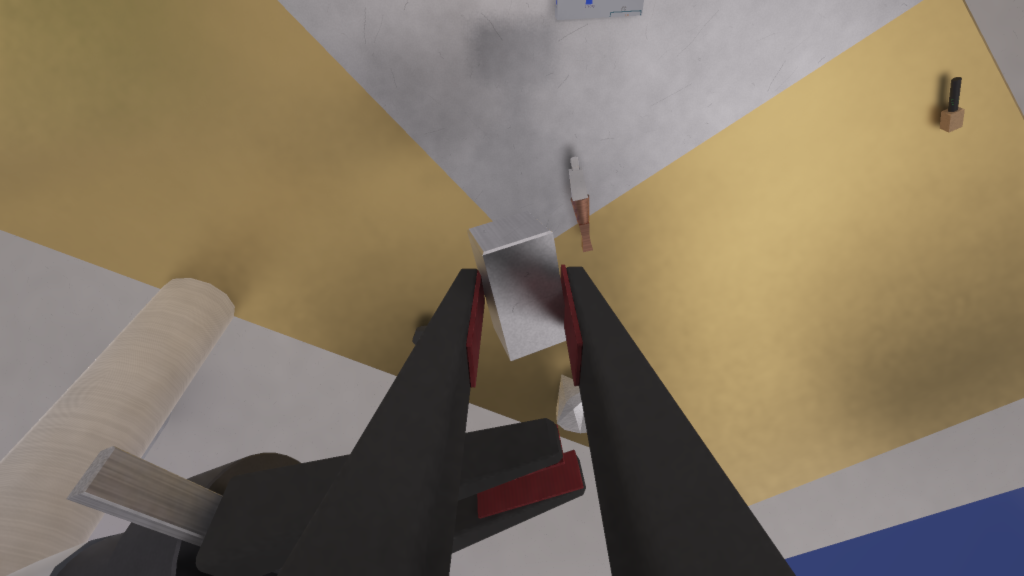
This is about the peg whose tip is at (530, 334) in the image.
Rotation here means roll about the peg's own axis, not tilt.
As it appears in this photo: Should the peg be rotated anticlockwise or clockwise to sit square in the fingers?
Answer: clockwise
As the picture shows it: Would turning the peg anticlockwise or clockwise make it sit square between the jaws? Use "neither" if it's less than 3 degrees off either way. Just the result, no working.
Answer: clockwise
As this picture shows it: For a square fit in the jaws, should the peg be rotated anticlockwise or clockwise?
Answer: clockwise
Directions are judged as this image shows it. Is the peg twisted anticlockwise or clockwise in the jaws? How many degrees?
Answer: 18 degrees anticlockwise
